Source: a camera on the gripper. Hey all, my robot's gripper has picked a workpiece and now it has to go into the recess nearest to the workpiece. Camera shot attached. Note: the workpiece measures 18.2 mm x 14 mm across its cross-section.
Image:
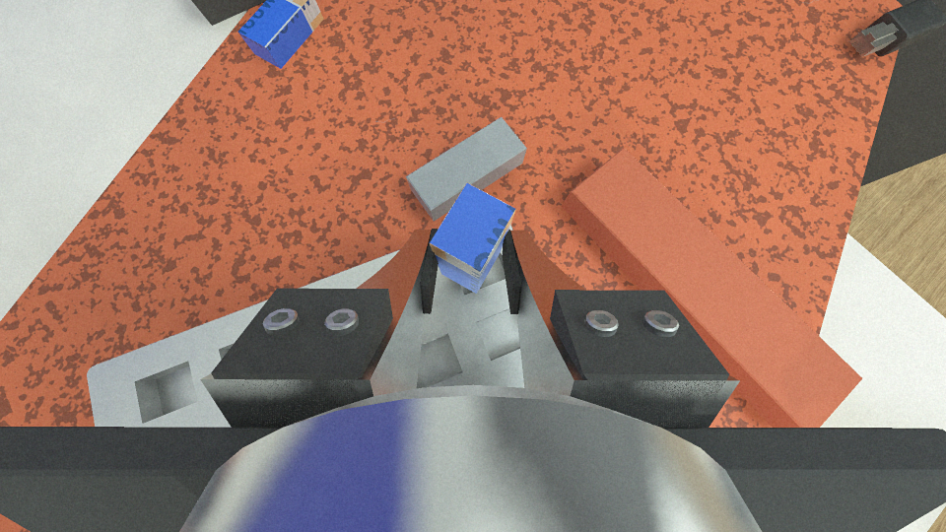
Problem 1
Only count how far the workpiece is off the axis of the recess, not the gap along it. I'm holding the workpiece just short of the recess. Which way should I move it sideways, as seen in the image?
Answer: Right.

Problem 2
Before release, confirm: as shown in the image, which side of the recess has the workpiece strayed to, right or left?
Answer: Left

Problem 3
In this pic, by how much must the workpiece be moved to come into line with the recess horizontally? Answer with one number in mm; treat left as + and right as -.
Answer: -3 mm

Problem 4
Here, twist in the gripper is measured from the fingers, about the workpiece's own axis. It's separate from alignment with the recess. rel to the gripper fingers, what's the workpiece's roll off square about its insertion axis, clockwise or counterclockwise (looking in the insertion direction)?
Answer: clockwise

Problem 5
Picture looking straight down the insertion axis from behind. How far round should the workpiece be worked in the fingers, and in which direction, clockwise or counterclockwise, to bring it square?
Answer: 29° counterclockwise

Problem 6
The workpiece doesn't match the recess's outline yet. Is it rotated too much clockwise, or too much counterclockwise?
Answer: It's rotated too much counterclockwise.
